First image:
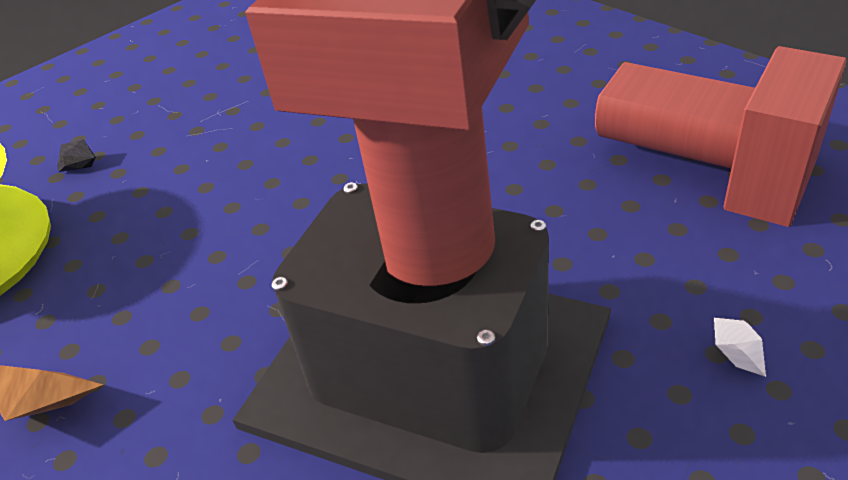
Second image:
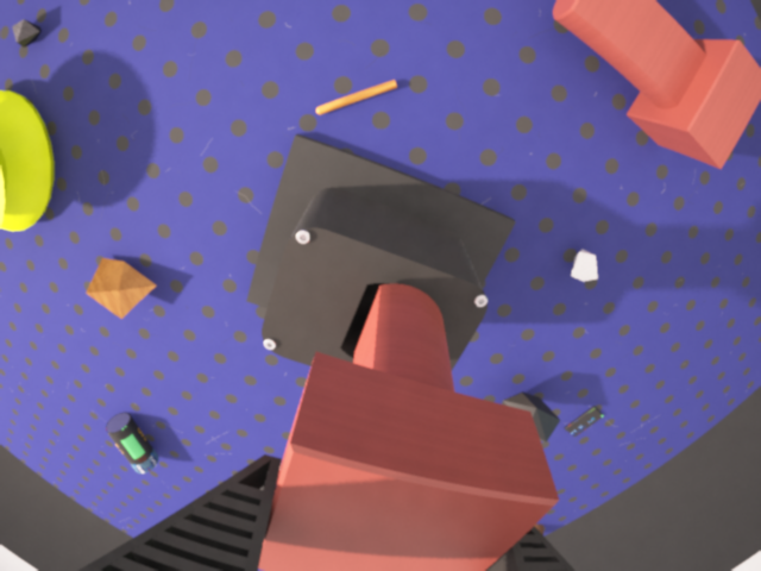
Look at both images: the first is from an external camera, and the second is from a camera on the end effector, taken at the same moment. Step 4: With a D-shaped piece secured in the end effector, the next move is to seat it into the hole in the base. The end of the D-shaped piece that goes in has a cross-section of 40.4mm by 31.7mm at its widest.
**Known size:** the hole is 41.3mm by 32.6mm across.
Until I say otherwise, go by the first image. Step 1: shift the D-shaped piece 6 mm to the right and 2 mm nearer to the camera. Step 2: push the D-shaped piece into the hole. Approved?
Not yet. That move goes the wrong way. Roll the D-shaped piece 2° clockwise, as seen from its rear end. Shift the D-shaped piece 6 mm to the left and 2 mm nearer to the camera. Then slide it straight in.
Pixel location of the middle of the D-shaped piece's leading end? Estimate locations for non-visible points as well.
[436, 246]
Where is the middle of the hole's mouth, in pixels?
[420, 259]
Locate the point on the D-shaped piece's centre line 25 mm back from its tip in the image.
[427, 189]
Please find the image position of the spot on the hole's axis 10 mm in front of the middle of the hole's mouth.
[417, 238]
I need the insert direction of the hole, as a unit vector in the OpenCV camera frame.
[0.10, 0.72, 0.69]
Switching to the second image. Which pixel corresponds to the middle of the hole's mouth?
[379, 326]
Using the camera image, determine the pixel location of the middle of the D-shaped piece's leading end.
[394, 326]
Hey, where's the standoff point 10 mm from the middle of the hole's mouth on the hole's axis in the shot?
[379, 340]
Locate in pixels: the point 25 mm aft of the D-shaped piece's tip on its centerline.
[393, 362]
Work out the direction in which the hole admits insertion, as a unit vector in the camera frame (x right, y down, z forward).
[0.01, -0.47, 0.89]
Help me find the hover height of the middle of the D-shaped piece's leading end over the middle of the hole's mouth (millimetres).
4
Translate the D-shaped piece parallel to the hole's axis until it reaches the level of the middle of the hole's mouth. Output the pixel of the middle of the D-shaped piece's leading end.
[393, 322]
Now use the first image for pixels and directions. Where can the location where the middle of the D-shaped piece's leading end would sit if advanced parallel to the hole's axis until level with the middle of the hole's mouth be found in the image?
[437, 254]
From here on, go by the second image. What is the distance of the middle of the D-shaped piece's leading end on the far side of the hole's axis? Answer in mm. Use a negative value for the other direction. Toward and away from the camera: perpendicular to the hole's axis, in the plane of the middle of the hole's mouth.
-2
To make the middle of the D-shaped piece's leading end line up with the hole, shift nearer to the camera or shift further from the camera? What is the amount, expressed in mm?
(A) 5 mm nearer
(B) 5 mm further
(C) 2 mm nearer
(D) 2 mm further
D
